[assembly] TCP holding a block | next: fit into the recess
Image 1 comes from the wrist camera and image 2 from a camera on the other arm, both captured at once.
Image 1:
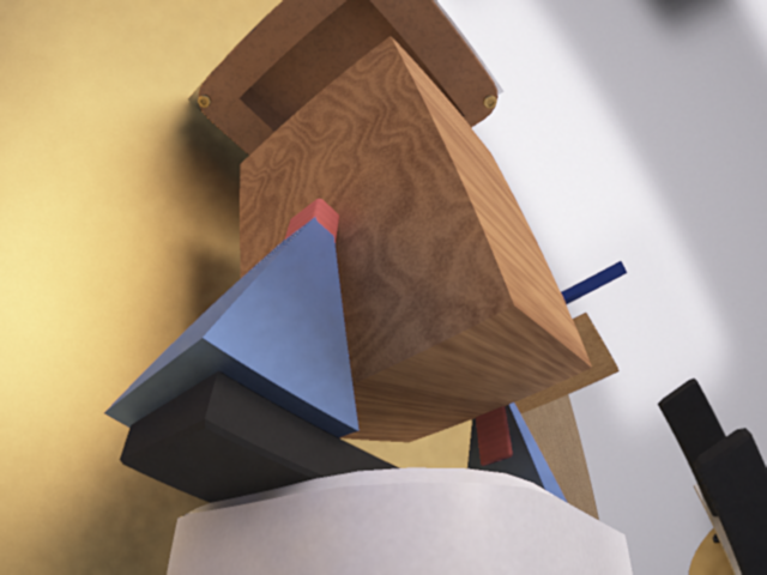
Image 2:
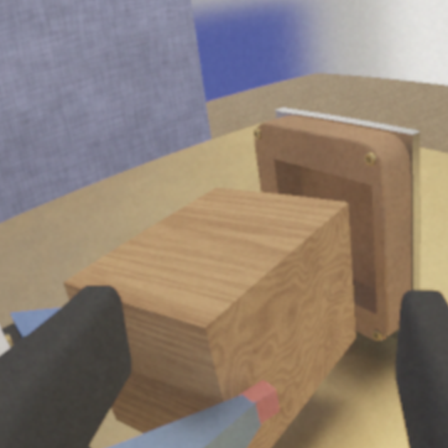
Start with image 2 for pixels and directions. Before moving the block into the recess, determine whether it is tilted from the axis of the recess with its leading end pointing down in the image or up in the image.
up

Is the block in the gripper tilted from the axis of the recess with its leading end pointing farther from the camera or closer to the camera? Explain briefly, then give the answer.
If it were straight, the block would be seen about 59° from end-on
It's seen about 43° from end-on
Its back end leans 59 - 43 = 16° closer to the camera, so its leading end points farther from the camera
Answer: farther

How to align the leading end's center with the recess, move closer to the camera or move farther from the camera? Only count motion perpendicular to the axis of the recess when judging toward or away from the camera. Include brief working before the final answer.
Image 2: leading end at (285, 262), recess at (324, 234)
Image 1: leading end at (373, 154), recess at (350, 103)
Let g be the gap along the axis, d the offset away from image 2's camera, and s the offset downward in image 2
s ≈ 3.1 mm
In image 2 it looks 18.1 mm out along the axis: 0.81 g + 0.59 d - 0.01 s = 18.1
In image 1 it looks 10.0 mm across the axis (right is positive): -1.0 d - 0.06 s = 10.0
Solving: g = 29.8 mm, d = -10.2 mm
Answer: farther

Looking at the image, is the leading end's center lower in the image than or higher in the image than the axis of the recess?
lower

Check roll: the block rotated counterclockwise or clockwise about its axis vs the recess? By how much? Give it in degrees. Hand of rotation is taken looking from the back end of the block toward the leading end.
0 deg
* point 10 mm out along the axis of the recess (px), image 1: (348, 113)
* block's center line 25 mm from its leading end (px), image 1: (390, 214)
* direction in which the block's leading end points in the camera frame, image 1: [-0.20, -0.84, 0.51]
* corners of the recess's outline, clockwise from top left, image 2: (273, 158), (371, 185), (377, 314), (288, 271)
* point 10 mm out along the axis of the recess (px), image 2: (307, 242)
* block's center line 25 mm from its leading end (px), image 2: (249, 294)
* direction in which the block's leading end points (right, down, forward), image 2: [0.47, -0.47, 0.75]
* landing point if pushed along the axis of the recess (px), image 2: (340, 234)
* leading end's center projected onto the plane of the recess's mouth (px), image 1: (375, 118)

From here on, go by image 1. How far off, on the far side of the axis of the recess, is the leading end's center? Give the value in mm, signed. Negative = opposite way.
4.6

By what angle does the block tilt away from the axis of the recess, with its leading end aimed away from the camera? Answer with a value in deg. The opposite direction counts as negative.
-12

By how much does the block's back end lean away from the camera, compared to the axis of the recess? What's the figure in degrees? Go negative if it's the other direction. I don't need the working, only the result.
12
